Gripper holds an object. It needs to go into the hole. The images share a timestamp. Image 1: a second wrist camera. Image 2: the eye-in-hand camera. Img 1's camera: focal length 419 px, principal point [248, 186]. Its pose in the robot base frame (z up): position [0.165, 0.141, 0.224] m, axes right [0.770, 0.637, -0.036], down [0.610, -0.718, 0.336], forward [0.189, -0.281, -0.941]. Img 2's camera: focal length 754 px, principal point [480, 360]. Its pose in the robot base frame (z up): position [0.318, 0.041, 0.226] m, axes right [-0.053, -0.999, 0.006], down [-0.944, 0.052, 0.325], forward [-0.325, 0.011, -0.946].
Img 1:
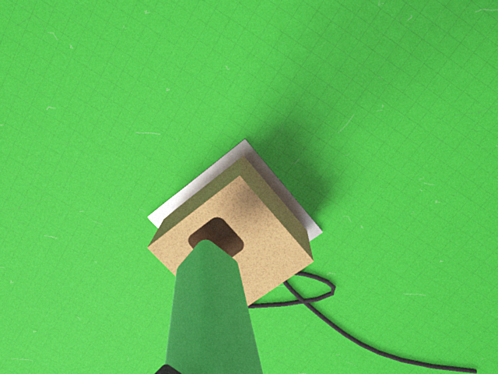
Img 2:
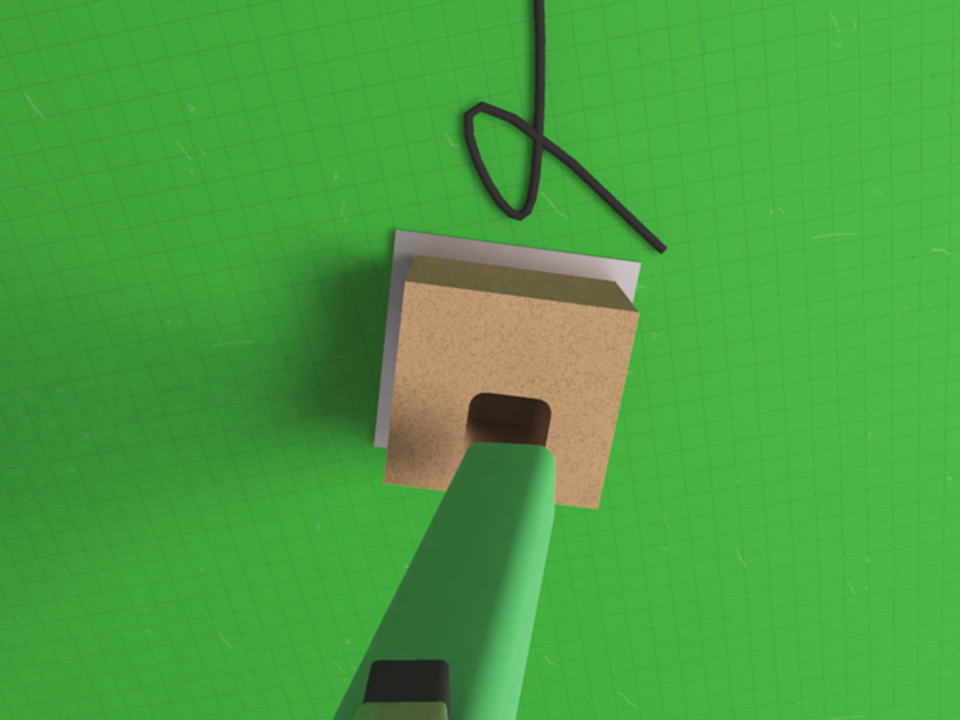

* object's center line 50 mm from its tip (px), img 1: [210, 318]
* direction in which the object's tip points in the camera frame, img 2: [0.19, -0.29, 0.94]
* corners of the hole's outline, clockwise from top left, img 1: [184, 239], [218, 213], [247, 246], [213, 270]
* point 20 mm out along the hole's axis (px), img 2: [509, 461]
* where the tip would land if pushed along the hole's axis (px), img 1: [214, 241]
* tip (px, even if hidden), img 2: [510, 483]
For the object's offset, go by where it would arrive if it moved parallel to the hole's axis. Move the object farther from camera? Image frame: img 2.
No
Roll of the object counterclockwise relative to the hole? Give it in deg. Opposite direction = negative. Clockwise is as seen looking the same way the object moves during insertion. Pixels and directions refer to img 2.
+9
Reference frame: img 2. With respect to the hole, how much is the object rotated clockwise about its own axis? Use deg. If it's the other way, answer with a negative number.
-9
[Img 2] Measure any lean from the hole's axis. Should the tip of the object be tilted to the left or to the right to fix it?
The tip should be tilted to the left.
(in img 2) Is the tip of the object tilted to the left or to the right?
The tip is tilted to the right.
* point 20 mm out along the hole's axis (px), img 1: [212, 259]
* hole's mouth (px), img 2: [506, 433]
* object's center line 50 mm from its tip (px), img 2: [477, 583]
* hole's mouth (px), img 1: [216, 242]
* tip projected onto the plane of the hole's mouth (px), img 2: [506, 437]
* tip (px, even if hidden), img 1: [207, 268]
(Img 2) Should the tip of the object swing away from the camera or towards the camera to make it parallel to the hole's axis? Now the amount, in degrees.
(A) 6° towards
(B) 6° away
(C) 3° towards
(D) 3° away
C
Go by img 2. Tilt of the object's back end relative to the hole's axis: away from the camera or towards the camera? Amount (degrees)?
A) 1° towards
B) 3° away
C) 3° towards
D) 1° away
C
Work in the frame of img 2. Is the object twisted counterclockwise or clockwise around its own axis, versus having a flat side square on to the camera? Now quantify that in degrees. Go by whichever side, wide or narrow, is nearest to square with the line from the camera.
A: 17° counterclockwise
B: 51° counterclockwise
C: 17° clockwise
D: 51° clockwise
A
